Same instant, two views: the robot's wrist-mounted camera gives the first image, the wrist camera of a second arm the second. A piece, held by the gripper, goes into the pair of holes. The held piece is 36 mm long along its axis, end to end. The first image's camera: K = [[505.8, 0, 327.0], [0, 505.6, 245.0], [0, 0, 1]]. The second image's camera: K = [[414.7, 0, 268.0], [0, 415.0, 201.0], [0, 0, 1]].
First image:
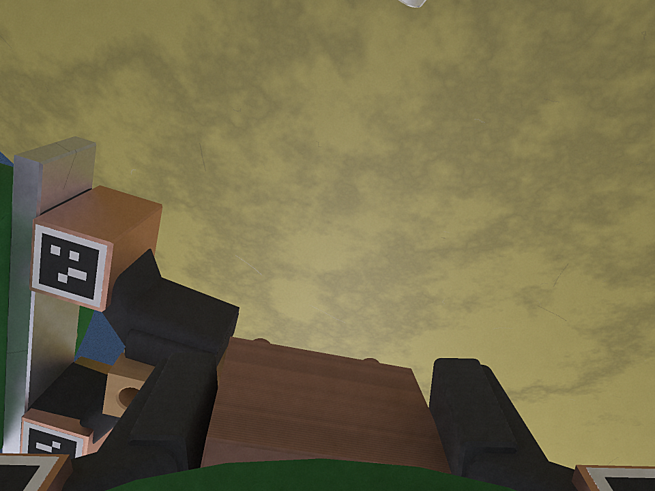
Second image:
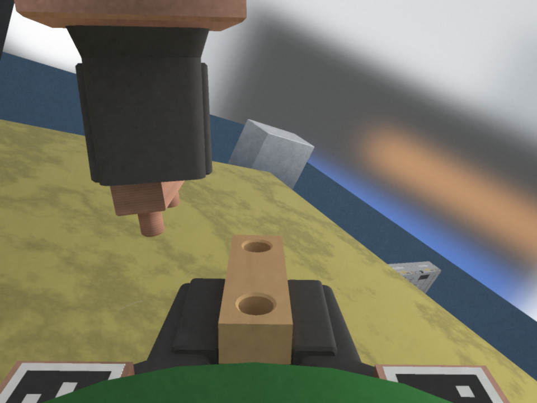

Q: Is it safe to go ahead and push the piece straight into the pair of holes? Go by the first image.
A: No. Tilt the piece's tail end 4° left and 7° away from the camera, pivoting on its leading end. Roll it 2° clockwise, as seen from its tail end. Shift the piece 24.8 mm left and 23.3 mm away from the camera. Then guide it straight in.

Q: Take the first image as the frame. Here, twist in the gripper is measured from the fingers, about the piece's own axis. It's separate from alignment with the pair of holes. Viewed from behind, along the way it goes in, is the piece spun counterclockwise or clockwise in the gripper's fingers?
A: clockwise

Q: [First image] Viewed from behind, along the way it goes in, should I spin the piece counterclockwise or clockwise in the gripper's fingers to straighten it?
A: counterclockwise
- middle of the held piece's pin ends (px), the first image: (315, 357)
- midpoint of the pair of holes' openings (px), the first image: (183, 411)
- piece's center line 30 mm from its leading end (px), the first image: (325, 456)
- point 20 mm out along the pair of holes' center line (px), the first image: (153, 485)
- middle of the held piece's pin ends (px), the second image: (163, 218)
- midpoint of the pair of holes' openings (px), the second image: (256, 270)
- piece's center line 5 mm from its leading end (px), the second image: (159, 199)
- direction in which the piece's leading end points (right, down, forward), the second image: [0.10, 0.96, 0.26]
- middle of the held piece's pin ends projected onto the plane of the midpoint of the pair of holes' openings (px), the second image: (163, 222)
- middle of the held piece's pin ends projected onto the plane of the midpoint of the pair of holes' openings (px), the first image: (315, 354)

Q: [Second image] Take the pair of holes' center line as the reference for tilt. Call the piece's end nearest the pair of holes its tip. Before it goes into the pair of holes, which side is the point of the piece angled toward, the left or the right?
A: It's angled toward the right.
